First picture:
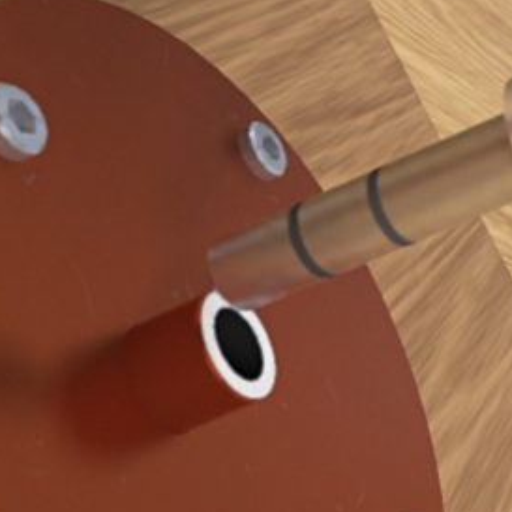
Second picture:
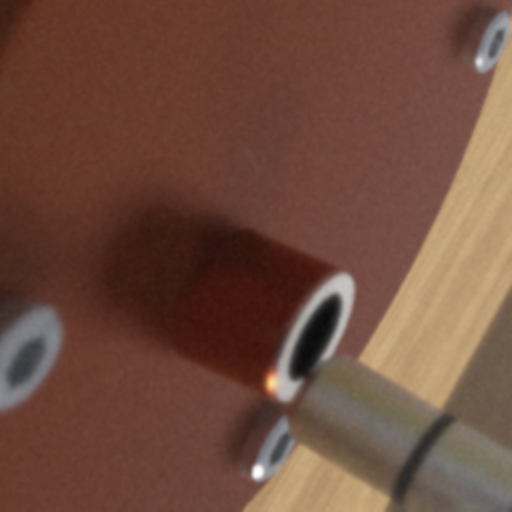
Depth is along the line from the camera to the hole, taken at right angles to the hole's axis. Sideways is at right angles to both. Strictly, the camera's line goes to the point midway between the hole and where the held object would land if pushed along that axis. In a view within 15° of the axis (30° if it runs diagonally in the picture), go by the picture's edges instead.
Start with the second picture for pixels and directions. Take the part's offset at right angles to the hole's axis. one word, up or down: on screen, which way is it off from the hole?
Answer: down

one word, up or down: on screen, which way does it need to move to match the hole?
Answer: up

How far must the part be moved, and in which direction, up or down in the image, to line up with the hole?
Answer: 3.3 mm up

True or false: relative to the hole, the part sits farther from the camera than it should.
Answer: False

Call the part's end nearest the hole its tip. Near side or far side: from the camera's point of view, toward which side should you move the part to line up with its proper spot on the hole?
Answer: Far side

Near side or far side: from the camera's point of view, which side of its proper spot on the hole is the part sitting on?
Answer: Near side

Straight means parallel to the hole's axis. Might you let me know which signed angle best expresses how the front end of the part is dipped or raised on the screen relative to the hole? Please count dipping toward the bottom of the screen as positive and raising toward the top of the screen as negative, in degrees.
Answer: -6.2°

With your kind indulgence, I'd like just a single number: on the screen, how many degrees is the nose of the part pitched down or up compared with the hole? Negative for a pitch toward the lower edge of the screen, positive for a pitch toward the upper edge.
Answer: +6.2°

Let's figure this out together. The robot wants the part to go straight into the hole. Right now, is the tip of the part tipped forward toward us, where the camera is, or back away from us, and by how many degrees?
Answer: Forward toward us, 2.7 degrees.

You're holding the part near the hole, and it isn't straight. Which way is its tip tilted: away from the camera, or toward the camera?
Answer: toward

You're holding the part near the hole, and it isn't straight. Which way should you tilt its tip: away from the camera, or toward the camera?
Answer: away
